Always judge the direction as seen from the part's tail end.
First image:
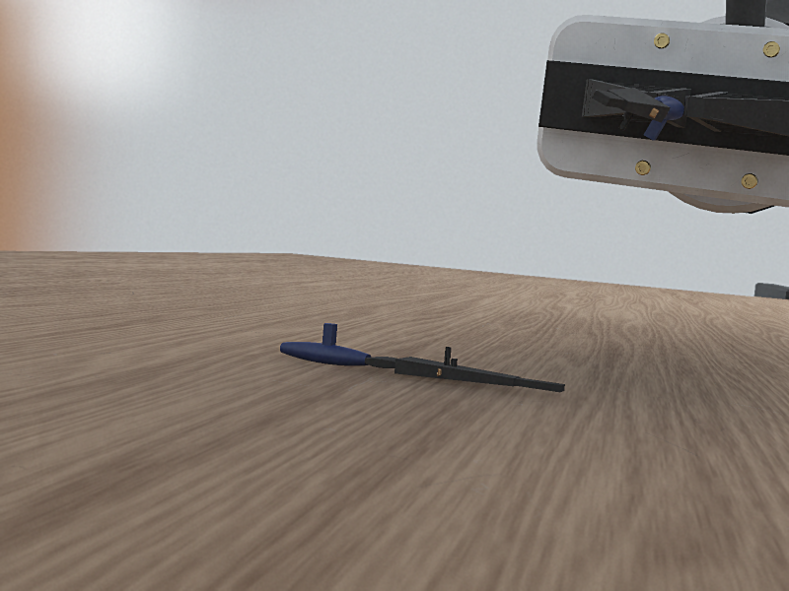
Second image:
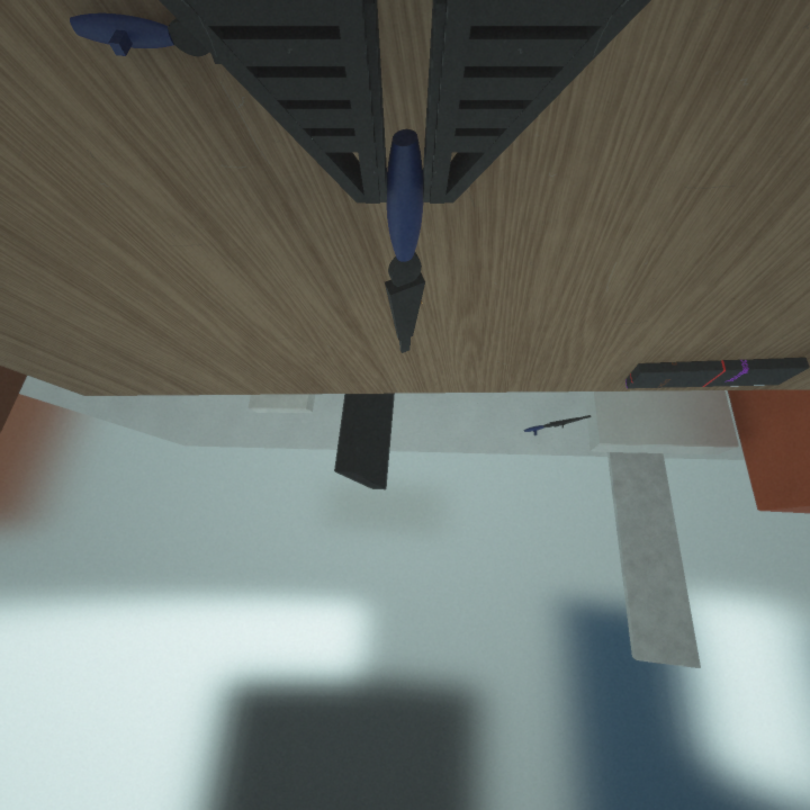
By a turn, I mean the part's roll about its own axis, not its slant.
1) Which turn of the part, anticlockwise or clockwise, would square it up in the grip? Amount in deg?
Clockwise, 23°
